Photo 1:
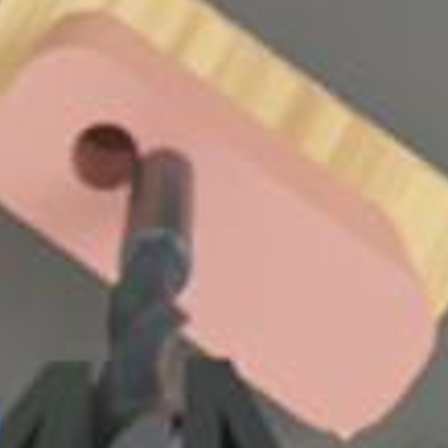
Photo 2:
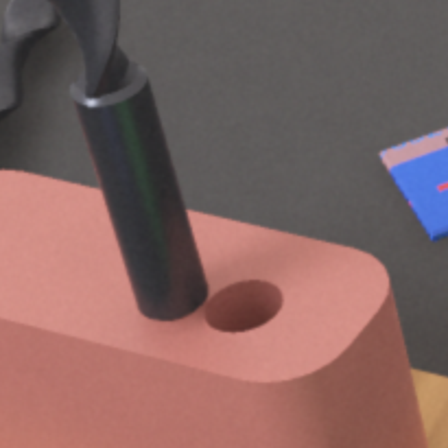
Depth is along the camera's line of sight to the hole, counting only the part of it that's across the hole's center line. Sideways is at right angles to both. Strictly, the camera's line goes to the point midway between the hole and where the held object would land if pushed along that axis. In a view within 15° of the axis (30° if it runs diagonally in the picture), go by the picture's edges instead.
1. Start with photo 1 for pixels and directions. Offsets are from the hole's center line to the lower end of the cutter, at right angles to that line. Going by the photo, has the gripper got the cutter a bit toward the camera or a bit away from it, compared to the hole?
A bit away from the camera, 1.3 mm.
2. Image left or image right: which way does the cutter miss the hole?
Image right
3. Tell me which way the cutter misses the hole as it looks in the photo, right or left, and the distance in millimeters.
Right, 9.7 millimeters
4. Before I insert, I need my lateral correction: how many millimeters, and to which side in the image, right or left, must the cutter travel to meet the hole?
9.7 mm, left
